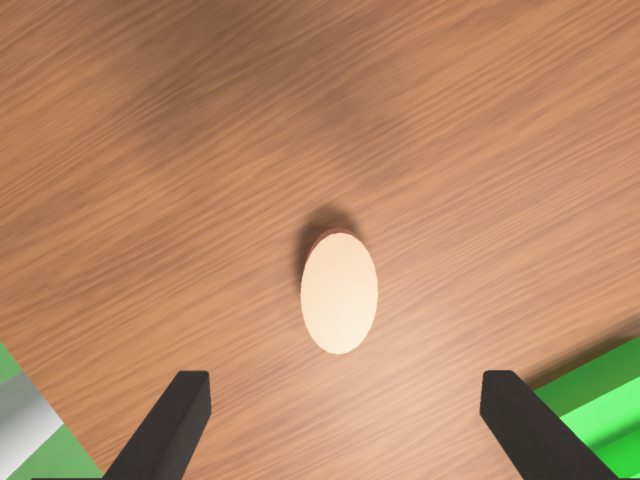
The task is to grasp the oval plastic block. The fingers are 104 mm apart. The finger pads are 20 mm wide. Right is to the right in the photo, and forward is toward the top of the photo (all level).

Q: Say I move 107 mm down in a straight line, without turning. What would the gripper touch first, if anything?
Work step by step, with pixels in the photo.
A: Path of the gripper's tip: (345, 392) to (334, 297)
Height above the table: 127 mm to 20 mm
Nothing is in the way.
Answer: Nothing
